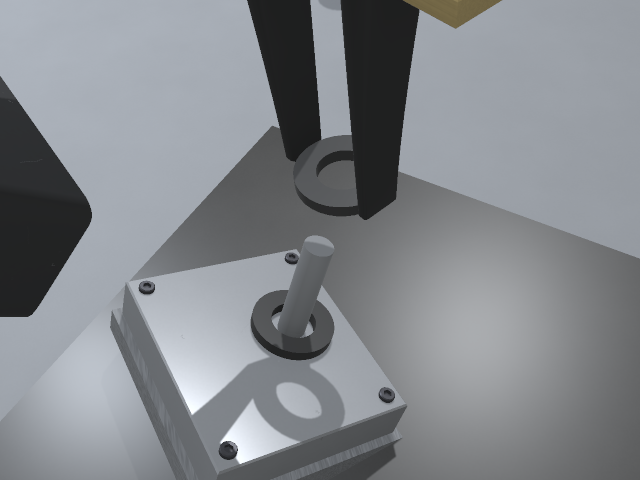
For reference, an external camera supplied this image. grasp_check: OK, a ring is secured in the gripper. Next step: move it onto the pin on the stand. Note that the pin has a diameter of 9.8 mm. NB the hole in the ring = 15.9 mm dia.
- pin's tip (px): (319, 245)
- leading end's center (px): (344, 179)
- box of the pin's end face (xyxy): [304, 235, 334, 256]
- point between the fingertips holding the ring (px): (339, 179)
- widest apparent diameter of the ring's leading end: 100 px
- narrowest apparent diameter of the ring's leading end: 71 px
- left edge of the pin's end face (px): (304, 240)
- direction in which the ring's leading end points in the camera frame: [0.08, 0.64, 0.77]
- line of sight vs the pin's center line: 50.9 deg
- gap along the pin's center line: 26.9 mm
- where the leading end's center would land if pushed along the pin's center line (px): (320, 247)

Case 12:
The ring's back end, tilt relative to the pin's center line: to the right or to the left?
left

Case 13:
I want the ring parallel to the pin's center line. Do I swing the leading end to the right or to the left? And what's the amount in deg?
left, 16.3 deg

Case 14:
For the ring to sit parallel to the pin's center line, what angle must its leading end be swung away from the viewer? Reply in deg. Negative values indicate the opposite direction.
-14.6

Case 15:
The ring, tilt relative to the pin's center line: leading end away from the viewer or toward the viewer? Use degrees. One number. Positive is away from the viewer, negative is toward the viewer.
14.6
